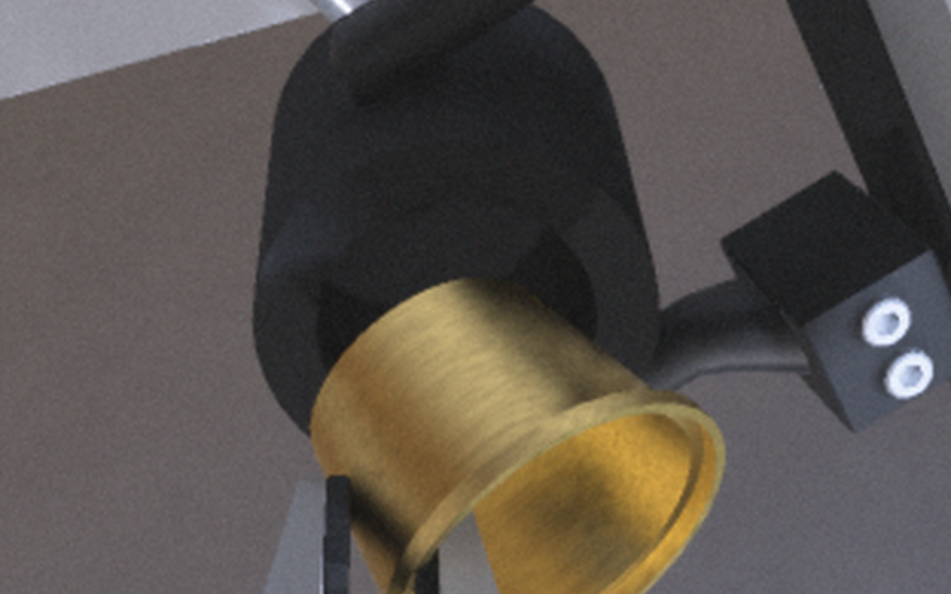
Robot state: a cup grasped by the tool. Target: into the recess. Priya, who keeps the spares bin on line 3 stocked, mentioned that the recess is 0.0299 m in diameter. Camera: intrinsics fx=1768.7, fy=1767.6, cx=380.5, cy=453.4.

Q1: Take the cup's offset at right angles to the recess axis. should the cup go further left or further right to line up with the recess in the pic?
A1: further right
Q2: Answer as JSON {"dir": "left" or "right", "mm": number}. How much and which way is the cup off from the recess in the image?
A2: {"dir": "left", "mm": 3.2}
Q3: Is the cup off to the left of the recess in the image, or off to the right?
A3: It's off to the left.
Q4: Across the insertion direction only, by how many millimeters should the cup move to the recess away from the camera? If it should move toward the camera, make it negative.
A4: +0.7 mm
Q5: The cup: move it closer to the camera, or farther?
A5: Farther
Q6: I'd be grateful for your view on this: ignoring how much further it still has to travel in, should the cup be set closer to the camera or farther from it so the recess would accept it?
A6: farther
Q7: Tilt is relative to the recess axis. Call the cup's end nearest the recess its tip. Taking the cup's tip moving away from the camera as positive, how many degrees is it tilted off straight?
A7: -16°
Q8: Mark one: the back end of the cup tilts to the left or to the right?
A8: right
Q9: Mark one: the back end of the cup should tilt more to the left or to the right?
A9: left
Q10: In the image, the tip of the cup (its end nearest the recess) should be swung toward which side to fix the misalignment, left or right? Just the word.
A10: right
